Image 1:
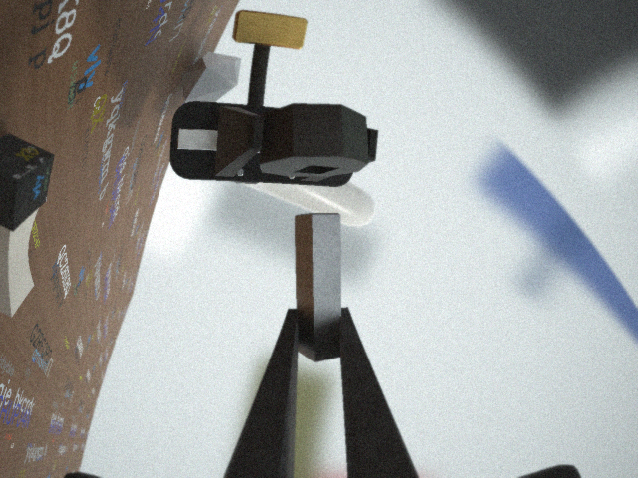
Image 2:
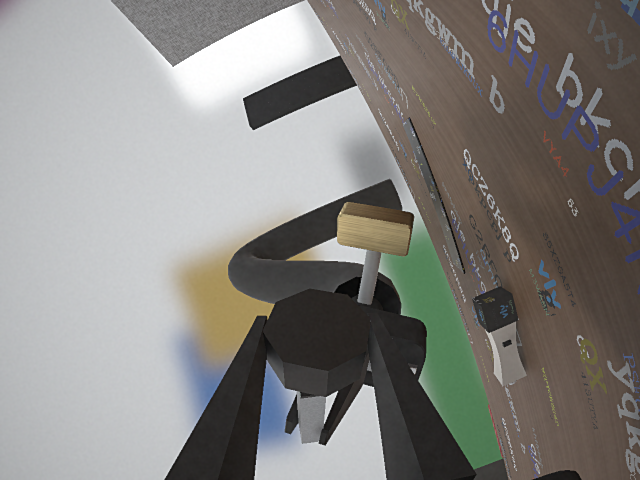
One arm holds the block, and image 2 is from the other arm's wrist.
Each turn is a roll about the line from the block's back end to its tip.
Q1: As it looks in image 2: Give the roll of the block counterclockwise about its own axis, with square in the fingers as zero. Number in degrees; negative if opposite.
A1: 29
